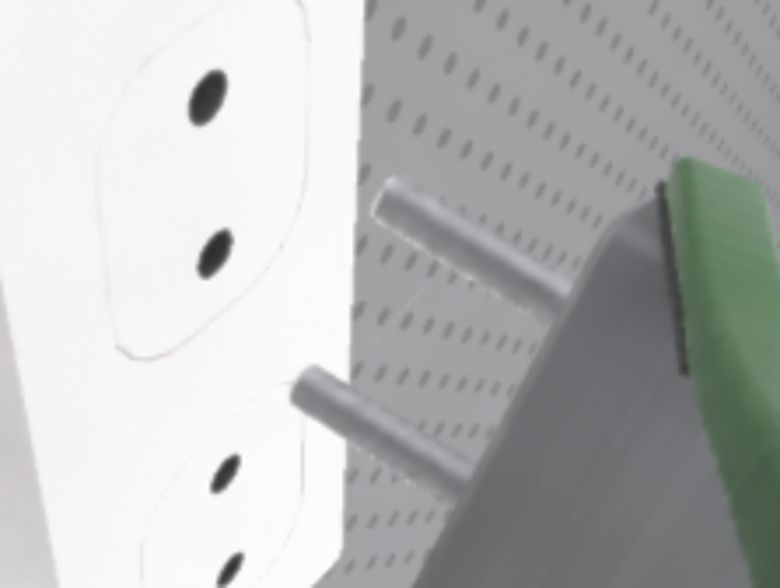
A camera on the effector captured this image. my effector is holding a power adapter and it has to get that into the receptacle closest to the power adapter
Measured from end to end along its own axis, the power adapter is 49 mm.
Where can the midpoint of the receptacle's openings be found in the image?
(211, 179)

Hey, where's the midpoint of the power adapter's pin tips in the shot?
(339, 291)

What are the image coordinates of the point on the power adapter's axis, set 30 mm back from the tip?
(640, 479)

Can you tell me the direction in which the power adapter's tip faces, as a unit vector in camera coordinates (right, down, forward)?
[-0.84, -0.53, 0.13]

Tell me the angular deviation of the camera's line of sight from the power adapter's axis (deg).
74°

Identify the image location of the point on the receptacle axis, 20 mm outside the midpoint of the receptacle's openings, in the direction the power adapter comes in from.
(385, 275)

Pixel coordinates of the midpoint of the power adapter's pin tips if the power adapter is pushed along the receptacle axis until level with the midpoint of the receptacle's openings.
(152, 186)

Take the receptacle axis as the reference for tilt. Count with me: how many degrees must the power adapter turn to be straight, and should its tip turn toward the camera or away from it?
9 degrees, away from the camera.

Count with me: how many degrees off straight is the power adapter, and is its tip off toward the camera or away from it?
9 degrees, toward the camera.

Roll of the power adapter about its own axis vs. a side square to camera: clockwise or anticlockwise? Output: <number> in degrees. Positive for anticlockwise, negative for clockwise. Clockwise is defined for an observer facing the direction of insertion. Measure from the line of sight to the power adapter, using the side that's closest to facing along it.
25

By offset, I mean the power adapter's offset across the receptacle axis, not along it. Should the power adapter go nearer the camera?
No

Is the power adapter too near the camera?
Yes

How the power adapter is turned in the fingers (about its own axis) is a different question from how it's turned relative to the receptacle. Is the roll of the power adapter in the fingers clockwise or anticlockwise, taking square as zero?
clockwise

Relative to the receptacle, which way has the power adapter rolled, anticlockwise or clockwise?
clockwise

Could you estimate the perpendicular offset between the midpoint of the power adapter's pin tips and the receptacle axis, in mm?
9.0 mm
